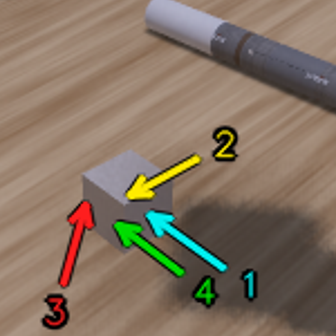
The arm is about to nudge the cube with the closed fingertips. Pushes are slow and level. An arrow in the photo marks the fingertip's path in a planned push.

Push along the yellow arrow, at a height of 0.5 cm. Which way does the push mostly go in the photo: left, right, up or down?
left

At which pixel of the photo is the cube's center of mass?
[127, 201]

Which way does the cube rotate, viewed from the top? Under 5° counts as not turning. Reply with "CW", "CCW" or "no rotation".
CCW
